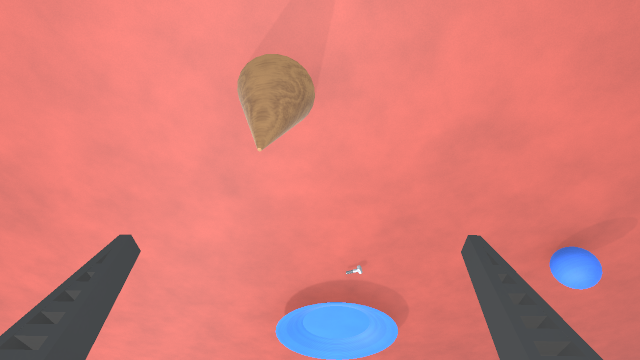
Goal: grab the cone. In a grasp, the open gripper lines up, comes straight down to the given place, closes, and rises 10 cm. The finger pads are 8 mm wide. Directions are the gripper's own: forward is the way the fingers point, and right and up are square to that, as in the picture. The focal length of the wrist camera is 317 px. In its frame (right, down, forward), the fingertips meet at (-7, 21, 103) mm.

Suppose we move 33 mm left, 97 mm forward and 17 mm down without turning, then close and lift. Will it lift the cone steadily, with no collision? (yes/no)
yes

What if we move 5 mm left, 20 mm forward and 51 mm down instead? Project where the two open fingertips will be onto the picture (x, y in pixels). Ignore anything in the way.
(185, 279) and (409, 280)

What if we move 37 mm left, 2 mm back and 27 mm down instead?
(65, 292) and (346, 294)

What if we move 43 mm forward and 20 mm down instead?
(195, 199) and (421, 199)

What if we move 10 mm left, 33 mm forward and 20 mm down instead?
(165, 214) and (404, 214)

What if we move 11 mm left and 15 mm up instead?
(80, 210) and (439, 210)

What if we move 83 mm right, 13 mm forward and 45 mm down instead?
(373, 285) and (619, 287)

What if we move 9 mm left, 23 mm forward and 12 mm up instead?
(129, 171) and (425, 170)
